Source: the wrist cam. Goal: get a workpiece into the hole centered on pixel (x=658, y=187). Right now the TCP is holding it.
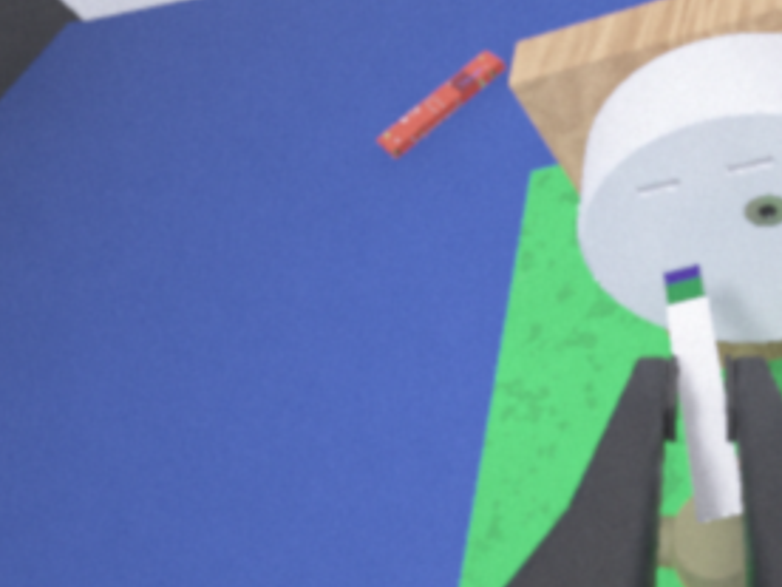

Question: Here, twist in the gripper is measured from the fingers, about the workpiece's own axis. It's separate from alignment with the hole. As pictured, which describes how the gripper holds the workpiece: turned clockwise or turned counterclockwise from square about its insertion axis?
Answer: It's held turned counterclockwise from square.
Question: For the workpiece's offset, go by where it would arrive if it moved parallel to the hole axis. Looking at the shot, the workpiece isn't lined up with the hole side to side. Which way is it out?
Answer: Right
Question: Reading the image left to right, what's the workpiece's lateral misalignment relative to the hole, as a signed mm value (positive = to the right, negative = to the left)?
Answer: +5.3 mm
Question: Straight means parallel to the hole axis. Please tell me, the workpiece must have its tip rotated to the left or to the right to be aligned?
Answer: To the right.
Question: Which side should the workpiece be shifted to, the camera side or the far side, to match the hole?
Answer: The camera side, 12.4 mm.
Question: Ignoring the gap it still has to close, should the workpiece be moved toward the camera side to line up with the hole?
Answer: Yes
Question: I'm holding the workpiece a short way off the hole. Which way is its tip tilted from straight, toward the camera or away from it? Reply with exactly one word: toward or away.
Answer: away
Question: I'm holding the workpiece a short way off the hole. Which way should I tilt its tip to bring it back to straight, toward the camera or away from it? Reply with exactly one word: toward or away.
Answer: toward
